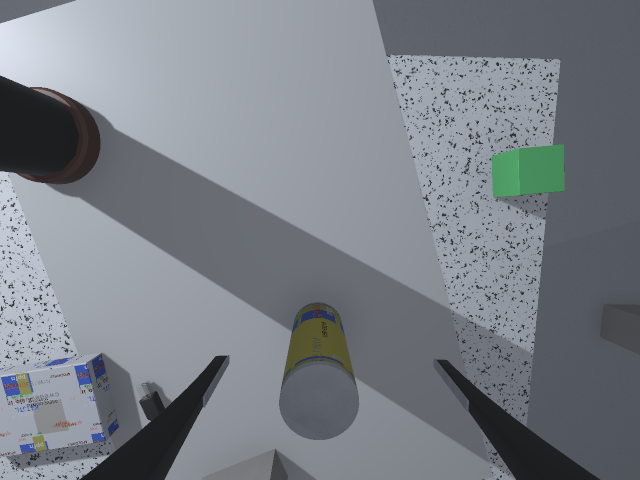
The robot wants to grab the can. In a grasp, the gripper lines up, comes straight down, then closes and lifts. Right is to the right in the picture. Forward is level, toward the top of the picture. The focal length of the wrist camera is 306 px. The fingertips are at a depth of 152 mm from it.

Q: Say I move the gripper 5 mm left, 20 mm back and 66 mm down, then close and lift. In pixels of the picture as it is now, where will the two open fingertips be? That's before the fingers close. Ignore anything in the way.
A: (249, 340) and (390, 343)

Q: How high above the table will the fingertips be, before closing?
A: 114 mm

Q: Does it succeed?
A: No.
